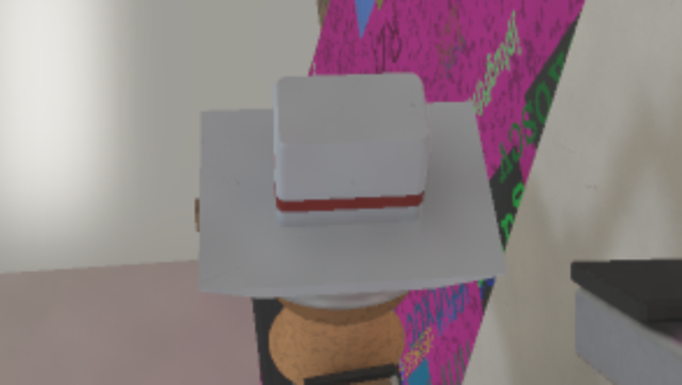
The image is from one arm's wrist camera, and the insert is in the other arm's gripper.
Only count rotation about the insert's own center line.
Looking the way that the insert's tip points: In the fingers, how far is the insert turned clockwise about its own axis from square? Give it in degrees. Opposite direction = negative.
-5

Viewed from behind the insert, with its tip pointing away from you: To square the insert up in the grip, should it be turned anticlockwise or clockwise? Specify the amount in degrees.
5° clockwise

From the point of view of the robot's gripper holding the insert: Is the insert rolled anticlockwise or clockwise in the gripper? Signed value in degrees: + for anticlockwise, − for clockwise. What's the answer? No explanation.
5

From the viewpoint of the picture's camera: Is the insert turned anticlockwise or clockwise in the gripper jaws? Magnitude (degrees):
5° clockwise
